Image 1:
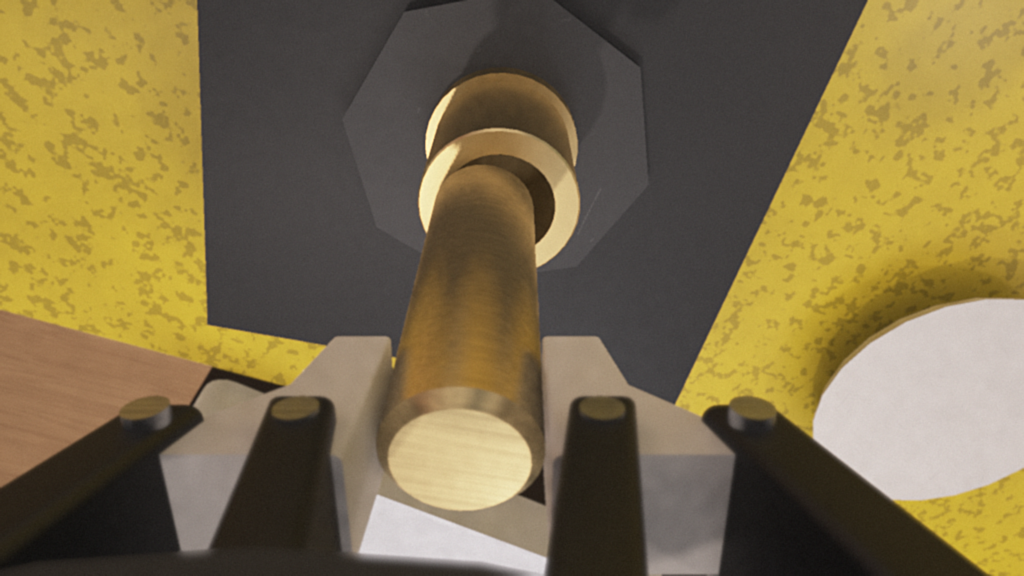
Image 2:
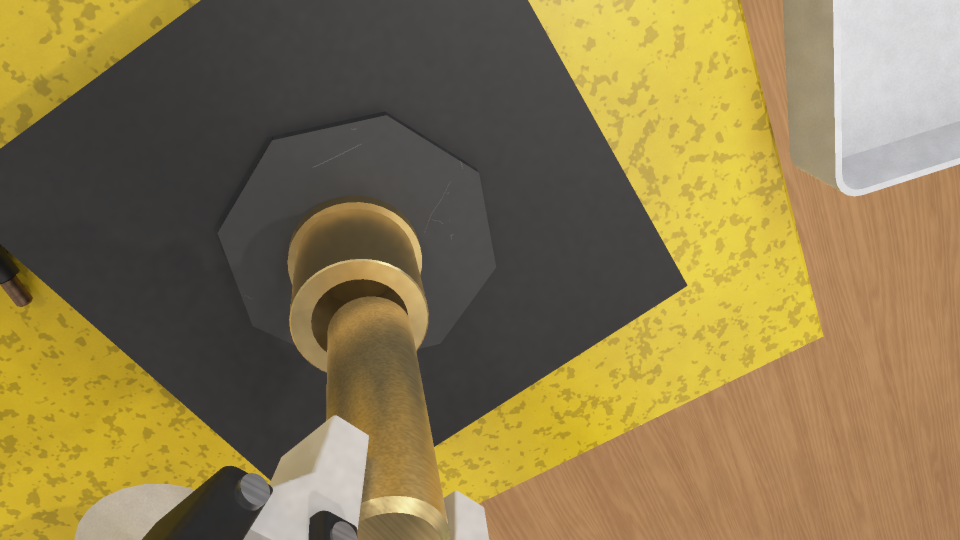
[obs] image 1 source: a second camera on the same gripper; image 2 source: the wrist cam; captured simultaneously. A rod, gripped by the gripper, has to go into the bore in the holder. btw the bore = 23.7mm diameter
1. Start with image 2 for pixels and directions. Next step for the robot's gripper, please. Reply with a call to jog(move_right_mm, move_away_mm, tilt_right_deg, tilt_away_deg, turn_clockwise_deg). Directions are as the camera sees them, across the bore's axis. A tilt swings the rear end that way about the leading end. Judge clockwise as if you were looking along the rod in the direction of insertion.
jog(-2.2, -2.3, 0, 0, 0)
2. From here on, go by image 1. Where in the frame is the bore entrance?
[499, 207]
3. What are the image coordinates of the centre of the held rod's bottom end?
[484, 208]
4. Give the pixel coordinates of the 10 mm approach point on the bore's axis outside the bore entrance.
[497, 230]
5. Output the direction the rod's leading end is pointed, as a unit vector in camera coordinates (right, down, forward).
[0.00, -0.53, 0.85]
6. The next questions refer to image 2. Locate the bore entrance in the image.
[360, 322]
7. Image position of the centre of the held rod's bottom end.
[369, 329]
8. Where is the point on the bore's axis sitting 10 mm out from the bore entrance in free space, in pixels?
[362, 343]
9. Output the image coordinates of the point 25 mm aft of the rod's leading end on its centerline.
[374, 388]
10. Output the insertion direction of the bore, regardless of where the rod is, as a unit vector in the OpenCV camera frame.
[-0.18, -0.44, 0.88]
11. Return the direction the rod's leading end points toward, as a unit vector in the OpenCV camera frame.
[-0.18, -0.44, 0.88]
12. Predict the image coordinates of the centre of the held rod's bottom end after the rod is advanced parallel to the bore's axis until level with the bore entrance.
[369, 329]
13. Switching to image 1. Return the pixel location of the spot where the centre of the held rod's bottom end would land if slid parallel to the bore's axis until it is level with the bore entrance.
[484, 207]
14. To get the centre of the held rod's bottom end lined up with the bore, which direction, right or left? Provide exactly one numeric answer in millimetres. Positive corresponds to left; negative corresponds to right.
-3.1
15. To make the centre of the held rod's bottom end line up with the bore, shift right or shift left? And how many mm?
3.1 mm right
